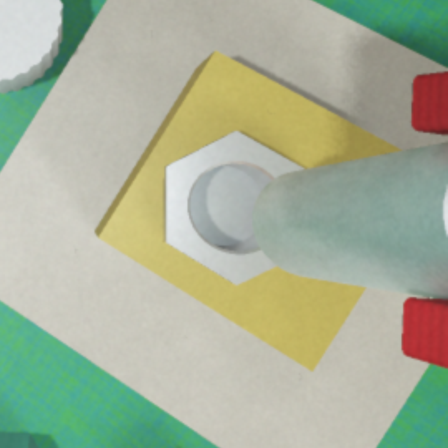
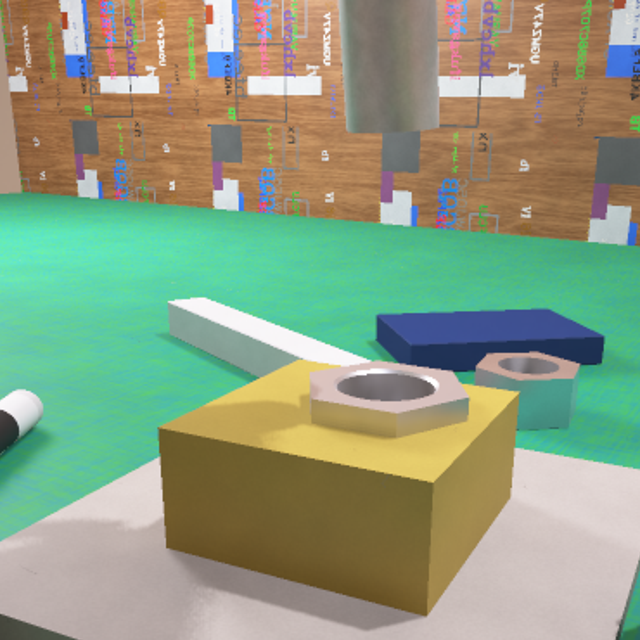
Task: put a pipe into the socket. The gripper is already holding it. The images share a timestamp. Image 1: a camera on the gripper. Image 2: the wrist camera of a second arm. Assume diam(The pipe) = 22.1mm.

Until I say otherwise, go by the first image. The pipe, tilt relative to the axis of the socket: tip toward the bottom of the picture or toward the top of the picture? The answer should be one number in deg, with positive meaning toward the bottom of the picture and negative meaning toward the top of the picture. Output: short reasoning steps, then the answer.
Tip at (307, 223)
30 mm back along its center line: (383, 222)
If it were straight, that would be at (368, 232)
The difference has a component of 10.5 px toward the top of the picture
At about 6.07 px/mm, that's 10.5 / 6.07 = 1.7 mm
Its tail end leans asin(1.7 / 30) = 3° that way, so its tip points toward the bottom of the picture
Final answer: 3

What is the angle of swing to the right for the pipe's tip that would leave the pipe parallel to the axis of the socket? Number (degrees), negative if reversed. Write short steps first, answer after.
Tip at (307, 223)
30 mm back along its center line: (383, 222)
If it were straight, that would be at (368, 232)
The difference has a component of 16.8 px to the right
At about 6.67 px/mm, that's 16.8 / 6.67 = 2.5 mm
Its tail end leans asin(2.5 / 30) = 5° that way, so its tip points to the left
Final answer: 5

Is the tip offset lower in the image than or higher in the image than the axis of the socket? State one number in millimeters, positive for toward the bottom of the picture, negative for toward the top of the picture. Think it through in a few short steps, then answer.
Tip at (307, 223), socket at (236, 207)
Gap along the axis ≈ 62.9 mm
Pushed straight in, it lands at (236, 212)
Its miss has a component of 4.9 px toward the bottom of the picture
Scale that way ≈ 3.41 px/mm
Offset = 4.9 / 3.41 = 1.4 mm
Final answer: 1.4
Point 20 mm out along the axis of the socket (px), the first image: (254, 209)
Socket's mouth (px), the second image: (386, 384)
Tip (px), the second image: (393, 128)
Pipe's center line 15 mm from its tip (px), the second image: (390, 59)
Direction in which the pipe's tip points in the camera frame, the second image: [0.05, 0.92, 0.40]
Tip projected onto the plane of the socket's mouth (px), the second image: (386, 382)

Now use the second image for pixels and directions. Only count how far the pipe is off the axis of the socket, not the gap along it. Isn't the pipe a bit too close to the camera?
No

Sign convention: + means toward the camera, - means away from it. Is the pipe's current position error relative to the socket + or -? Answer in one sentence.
The error is -.
